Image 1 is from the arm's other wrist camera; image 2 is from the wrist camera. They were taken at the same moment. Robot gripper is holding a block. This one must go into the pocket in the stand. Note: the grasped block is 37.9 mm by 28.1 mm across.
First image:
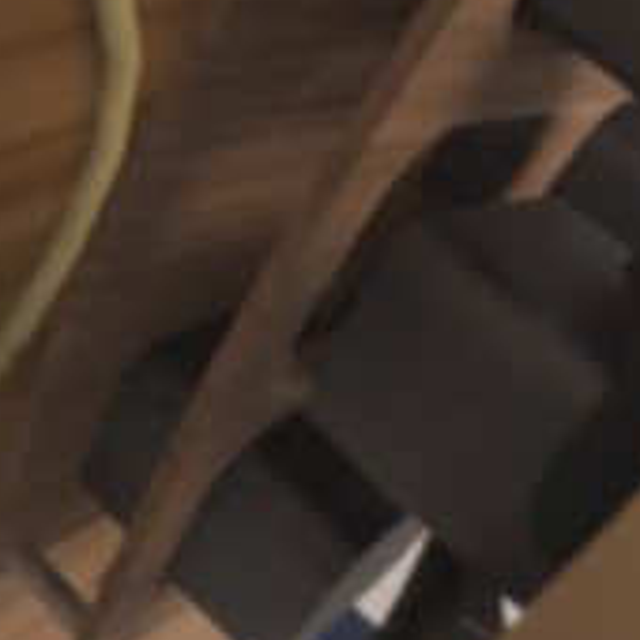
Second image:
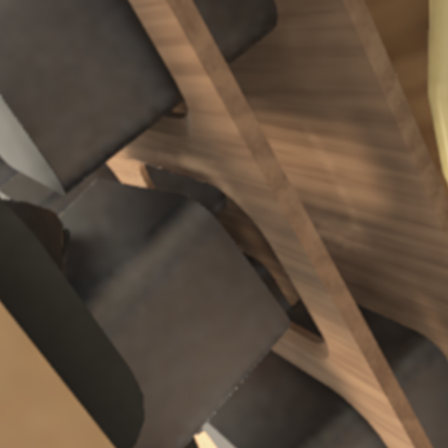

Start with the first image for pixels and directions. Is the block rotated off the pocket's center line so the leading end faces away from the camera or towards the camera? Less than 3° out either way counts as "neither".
Away
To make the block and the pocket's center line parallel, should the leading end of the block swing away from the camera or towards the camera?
Towards
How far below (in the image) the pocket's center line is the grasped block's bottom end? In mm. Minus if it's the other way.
5.9
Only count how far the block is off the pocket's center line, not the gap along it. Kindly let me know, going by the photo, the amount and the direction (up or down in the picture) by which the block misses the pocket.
Down, 5.9 mm
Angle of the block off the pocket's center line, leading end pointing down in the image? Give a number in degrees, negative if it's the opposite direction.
1
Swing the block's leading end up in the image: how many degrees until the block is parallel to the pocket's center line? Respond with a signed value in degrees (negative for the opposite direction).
1
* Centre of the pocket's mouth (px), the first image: [441, 233]
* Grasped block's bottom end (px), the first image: [439, 299]
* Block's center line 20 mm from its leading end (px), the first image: [569, 408]
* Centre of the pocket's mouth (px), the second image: [218, 253]
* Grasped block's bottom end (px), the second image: [185, 248]
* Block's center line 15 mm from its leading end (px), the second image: [122, 315]
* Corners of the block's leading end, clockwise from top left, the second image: [87, 175], [203, 198], [303, 336], [173, 283]
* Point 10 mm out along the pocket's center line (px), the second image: [174, 290]
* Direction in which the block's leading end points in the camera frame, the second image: [0.68, -0.70, 0.21]
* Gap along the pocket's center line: 4.9 mm
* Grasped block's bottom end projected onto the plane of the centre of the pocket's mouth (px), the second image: [208, 230]
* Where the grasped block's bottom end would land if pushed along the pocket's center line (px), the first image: [409, 272]
